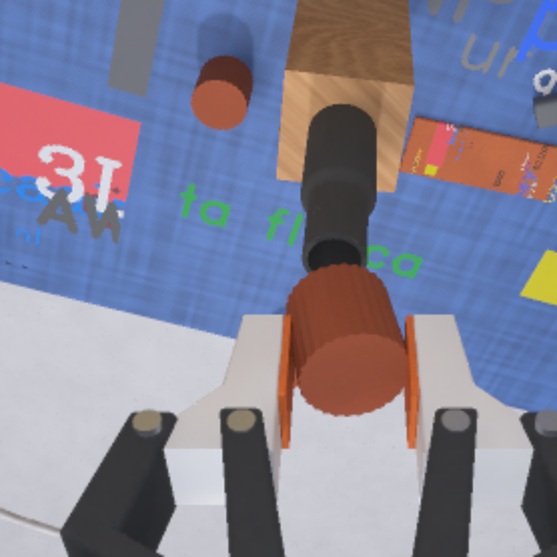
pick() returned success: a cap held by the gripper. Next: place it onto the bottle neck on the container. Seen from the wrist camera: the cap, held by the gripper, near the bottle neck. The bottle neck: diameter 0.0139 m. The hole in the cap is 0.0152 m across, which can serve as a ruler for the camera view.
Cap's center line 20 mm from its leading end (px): (355, 375)
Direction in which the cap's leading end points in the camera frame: [-0.17, -0.60, 0.78]
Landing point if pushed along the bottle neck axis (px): (339, 266)
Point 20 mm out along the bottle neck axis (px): (330, 325)
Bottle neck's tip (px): (334, 260)
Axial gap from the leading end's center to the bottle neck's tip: 12 mm
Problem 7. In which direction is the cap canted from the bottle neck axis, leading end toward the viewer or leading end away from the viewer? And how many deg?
Away, 2 degrees
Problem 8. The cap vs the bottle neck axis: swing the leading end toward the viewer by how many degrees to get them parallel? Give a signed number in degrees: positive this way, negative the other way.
+2
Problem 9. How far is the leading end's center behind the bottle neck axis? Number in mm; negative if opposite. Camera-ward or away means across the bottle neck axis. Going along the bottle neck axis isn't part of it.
+2
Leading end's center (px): (337, 305)
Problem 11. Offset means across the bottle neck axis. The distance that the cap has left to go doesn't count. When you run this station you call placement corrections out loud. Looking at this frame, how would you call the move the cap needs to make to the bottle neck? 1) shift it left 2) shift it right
1
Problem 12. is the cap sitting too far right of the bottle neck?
yes
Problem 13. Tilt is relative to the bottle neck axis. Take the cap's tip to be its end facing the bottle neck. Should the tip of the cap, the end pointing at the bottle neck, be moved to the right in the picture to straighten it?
Yes
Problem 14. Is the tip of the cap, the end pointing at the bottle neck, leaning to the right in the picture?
No
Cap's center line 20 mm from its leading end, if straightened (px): (333, 378)
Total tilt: 12 degrees
